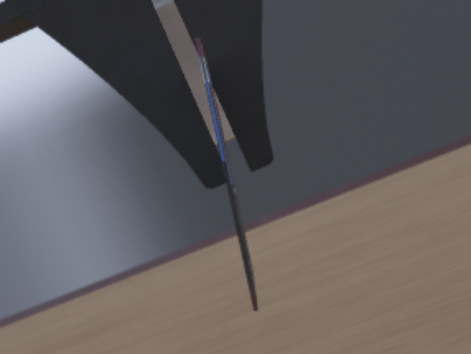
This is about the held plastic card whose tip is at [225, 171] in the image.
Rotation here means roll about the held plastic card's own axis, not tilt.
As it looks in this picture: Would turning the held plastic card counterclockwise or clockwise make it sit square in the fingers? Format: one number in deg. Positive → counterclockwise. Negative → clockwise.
12
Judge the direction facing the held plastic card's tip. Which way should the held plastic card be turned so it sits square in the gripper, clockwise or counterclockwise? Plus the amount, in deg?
Counterclockwise, 12°
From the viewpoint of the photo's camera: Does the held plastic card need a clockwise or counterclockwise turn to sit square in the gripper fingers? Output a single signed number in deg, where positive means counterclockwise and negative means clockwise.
12
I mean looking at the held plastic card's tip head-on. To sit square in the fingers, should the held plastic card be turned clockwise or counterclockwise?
Counterclockwise
